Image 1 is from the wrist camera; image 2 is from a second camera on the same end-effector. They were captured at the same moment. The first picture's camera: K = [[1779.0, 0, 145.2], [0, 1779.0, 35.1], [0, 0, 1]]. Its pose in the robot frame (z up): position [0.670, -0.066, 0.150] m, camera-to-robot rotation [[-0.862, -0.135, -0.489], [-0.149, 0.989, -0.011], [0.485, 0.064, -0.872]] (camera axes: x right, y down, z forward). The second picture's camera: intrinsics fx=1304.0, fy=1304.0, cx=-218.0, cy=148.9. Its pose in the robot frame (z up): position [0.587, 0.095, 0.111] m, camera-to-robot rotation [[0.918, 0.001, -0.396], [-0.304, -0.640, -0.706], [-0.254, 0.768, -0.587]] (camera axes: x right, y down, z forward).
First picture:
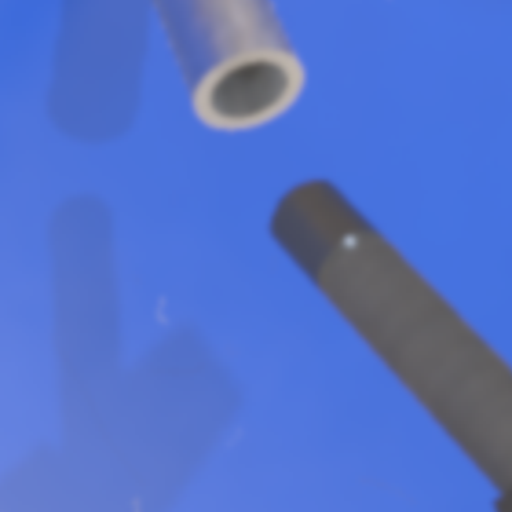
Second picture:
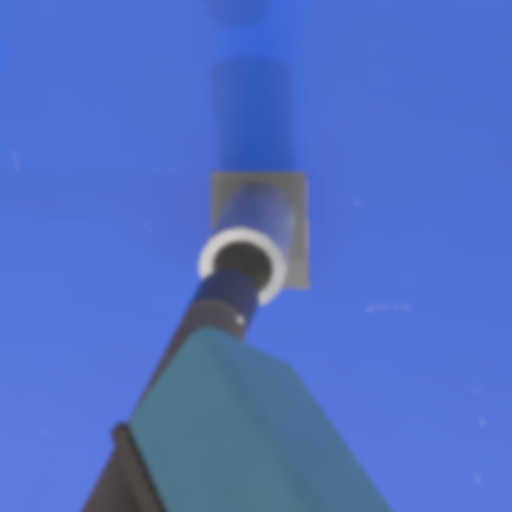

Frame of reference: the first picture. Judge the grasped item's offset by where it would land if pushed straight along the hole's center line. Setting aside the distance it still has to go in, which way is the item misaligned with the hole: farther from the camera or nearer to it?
Farther

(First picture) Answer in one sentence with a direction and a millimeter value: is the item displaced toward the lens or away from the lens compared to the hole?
It is displaced 1 mm away from the lens.

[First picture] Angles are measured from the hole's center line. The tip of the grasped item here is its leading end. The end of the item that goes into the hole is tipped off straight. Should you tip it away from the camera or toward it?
toward

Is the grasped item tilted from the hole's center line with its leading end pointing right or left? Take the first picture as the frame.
Left

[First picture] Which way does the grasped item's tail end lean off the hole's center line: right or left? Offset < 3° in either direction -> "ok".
Right
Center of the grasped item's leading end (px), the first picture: (298,206)
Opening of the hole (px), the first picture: (249,90)
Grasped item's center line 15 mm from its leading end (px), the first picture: (391,305)
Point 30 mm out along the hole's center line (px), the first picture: (352,334)
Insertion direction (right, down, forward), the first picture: [-0.27, -0.70, 0.66]
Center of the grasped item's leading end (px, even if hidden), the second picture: (230,292)
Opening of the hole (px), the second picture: (241,268)
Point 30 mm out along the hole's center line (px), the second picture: (223,329)
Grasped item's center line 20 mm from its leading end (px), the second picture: (191,372)
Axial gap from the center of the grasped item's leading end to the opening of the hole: 15 mm
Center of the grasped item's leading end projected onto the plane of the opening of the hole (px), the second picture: (238,265)
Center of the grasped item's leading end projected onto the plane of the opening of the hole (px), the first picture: (250,93)

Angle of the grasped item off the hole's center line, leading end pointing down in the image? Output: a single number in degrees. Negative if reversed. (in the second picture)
-15

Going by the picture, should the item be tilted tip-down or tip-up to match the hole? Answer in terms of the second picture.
tip-down
